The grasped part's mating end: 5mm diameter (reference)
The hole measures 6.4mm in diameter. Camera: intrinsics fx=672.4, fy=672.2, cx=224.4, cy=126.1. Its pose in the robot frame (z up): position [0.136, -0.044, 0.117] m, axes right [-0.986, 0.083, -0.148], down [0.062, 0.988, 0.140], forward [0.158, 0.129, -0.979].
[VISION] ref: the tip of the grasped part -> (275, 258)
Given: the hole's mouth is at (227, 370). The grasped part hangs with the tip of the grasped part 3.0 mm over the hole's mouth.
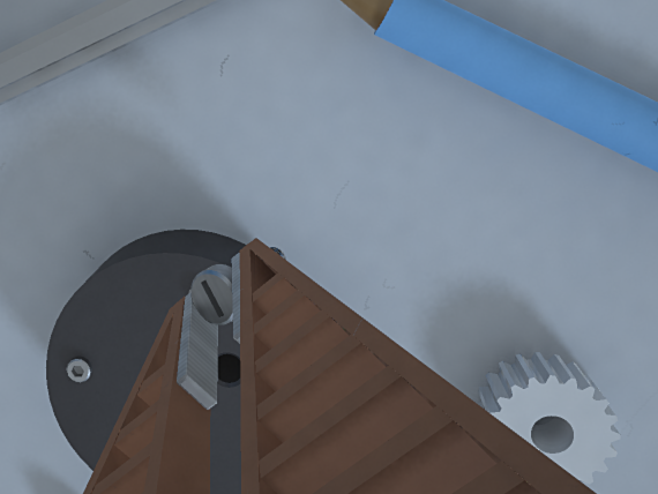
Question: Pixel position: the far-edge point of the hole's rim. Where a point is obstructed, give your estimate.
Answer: (224, 383)
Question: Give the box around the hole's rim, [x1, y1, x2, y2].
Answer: [212, 355, 243, 384]
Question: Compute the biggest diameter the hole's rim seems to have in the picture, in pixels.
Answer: 31
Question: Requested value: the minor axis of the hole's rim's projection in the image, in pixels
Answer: 28
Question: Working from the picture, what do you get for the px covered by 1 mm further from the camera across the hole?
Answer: 4.5
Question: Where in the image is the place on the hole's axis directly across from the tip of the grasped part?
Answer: (225, 377)
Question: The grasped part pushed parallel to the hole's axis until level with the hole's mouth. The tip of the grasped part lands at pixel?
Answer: (276, 253)
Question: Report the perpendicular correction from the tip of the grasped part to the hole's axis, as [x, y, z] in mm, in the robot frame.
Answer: [11.9, 24.6, 0.0]
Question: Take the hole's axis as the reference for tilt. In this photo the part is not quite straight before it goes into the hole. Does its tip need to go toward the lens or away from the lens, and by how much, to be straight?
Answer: Away from the lens, 7°
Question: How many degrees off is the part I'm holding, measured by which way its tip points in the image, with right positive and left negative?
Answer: 23°
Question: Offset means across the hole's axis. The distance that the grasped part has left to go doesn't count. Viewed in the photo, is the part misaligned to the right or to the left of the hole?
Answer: Right
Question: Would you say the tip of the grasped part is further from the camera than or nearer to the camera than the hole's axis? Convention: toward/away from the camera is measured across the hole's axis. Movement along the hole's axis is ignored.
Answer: Nearer
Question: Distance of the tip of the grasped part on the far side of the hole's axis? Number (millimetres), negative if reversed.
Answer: -27.1
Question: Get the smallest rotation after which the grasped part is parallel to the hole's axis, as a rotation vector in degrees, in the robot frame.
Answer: [-1, -24, 0]
